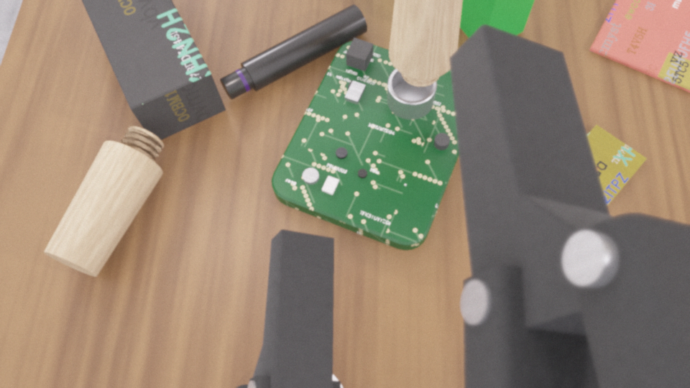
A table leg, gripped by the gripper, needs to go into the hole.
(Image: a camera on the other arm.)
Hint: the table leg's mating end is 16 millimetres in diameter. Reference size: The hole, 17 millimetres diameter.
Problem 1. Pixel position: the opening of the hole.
[412, 83]
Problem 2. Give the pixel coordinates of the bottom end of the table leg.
[420, 71]
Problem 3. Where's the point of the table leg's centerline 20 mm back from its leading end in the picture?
[424, 35]
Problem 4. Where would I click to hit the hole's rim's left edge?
[391, 81]
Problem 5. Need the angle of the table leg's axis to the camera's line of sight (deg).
40
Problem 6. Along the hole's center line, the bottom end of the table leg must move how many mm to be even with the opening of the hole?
7 mm
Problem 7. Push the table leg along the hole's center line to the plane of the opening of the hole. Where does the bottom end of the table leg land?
[419, 82]
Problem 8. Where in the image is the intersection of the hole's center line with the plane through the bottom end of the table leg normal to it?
[413, 72]
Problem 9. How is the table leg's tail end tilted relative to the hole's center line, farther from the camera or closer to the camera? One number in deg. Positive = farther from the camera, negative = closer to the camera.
4
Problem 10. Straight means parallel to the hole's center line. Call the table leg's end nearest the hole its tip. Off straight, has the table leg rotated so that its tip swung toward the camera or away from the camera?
Toward the camera
